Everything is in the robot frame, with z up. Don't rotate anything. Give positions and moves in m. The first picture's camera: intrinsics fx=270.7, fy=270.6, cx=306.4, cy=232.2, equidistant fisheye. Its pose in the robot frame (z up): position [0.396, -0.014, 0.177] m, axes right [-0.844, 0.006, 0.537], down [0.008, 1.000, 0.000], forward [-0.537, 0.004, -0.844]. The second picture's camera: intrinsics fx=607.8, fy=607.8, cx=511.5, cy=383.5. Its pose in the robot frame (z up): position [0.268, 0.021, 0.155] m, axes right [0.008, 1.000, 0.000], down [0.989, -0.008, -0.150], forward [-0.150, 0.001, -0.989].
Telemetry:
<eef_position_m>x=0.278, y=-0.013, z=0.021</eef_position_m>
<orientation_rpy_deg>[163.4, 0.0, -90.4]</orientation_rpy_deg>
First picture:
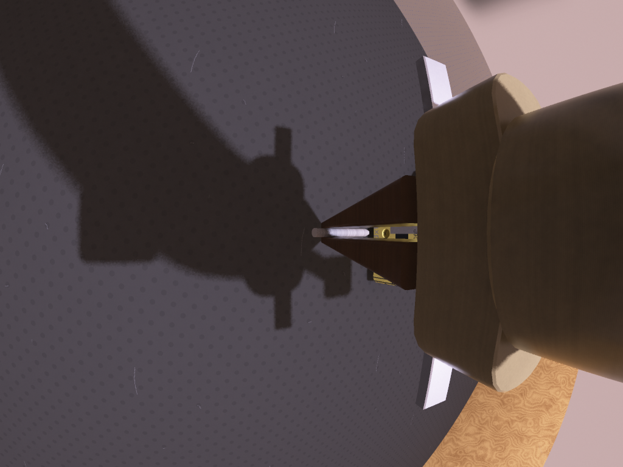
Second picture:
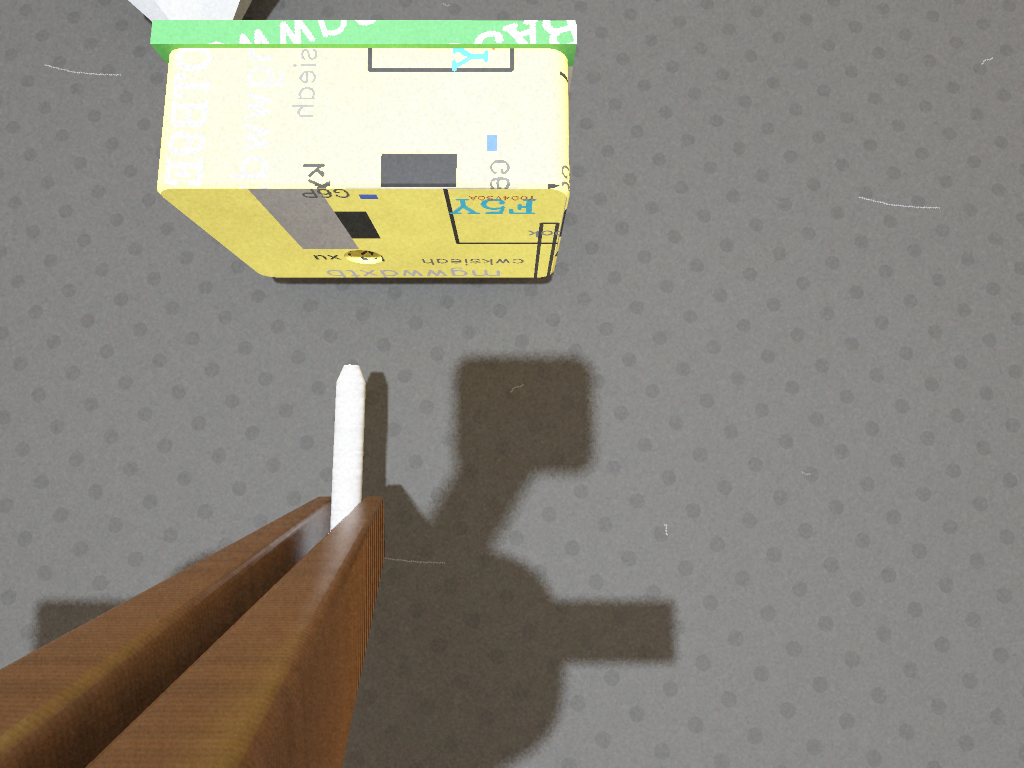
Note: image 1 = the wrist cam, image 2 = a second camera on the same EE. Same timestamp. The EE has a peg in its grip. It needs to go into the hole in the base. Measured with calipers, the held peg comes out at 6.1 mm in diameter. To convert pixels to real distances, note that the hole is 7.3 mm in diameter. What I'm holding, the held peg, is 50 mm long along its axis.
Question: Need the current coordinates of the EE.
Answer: x=0.278, y=-0.013, z=0.021

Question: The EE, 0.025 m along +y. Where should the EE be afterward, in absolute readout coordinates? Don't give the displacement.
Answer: x=0.278, y=0.012, z=0.021

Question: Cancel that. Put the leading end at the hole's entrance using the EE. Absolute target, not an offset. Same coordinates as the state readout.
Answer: x=0.252, y=-0.012, z=0.018
